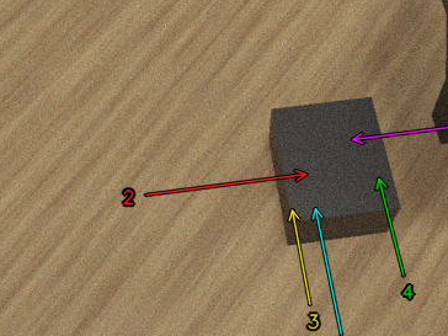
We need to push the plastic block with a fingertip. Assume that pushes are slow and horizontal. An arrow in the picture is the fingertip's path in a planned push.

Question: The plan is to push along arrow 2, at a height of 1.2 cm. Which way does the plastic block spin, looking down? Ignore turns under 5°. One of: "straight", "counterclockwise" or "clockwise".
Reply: straight
